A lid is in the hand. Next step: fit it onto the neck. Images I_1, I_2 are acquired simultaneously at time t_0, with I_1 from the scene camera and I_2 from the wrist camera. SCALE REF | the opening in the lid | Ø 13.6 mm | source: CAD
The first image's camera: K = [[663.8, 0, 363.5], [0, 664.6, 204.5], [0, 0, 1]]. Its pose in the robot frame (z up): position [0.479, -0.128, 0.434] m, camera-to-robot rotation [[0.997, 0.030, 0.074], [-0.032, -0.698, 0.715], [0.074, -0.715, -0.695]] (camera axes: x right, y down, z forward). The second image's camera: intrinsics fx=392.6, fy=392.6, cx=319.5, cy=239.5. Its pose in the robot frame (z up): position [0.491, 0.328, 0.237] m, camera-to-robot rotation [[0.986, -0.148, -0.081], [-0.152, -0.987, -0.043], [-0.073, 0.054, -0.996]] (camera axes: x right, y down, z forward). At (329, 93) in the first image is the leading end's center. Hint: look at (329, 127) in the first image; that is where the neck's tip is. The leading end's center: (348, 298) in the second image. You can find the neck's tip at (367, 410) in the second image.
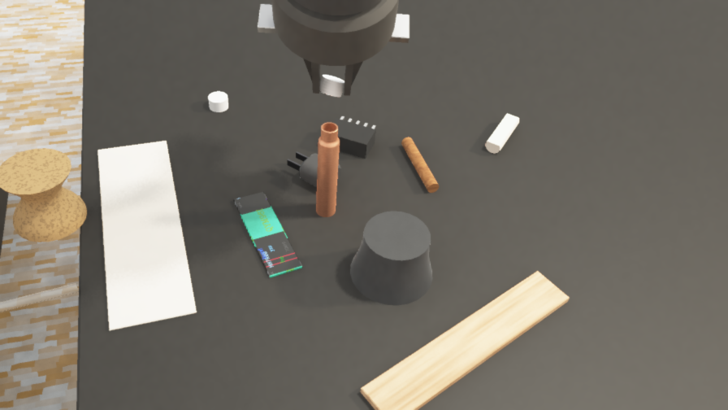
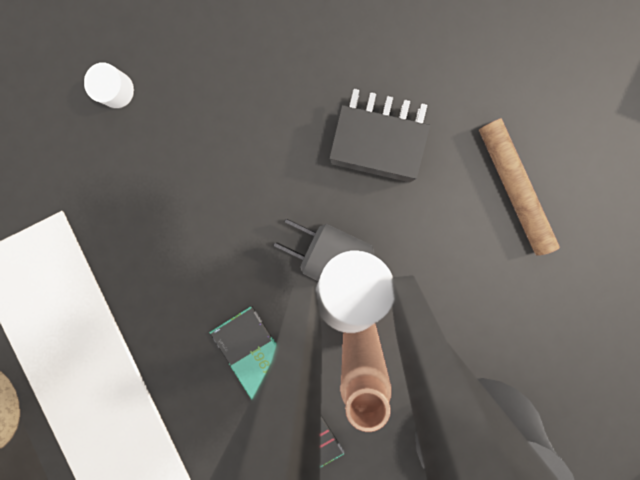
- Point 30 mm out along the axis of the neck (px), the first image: (331, 94)
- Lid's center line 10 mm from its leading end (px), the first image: (333, 80)
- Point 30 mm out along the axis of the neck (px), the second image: (374, 478)
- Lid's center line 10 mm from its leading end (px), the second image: (356, 288)
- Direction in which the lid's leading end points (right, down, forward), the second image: [-0.12, 0.36, 0.92]
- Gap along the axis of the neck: 7 mm
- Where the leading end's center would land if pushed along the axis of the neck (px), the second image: (348, 293)
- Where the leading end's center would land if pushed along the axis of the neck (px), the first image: (329, 100)
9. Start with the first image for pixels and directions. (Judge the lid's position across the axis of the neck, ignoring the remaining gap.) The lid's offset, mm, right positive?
-1 mm
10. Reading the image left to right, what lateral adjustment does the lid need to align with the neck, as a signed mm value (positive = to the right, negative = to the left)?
+1 mm
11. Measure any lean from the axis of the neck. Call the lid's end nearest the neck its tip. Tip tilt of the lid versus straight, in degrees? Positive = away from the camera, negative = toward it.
-23°
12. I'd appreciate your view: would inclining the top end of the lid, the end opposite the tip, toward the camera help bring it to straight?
Yes
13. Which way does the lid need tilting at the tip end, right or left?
Right
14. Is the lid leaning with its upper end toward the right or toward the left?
Its upper end is leaning toward the right.
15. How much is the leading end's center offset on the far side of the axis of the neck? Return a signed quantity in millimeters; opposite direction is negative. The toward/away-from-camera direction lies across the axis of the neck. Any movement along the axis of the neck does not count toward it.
35
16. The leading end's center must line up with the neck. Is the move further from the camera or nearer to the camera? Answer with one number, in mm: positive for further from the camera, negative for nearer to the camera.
-35
